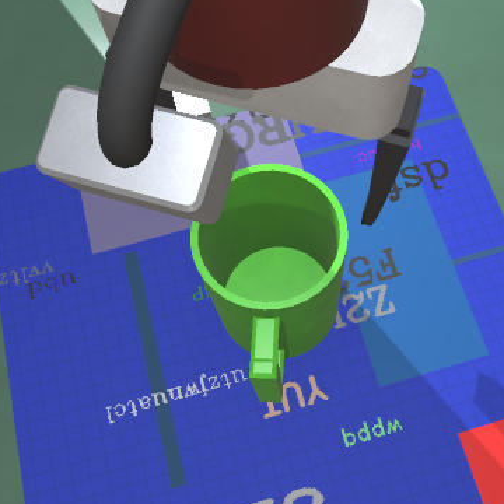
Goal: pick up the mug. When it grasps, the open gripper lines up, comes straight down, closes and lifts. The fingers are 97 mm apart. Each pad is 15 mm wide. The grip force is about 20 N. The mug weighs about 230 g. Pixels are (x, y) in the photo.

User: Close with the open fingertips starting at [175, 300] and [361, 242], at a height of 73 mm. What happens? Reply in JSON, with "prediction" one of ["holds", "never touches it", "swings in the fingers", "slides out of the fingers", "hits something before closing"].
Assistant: {"prediction": "holds"}
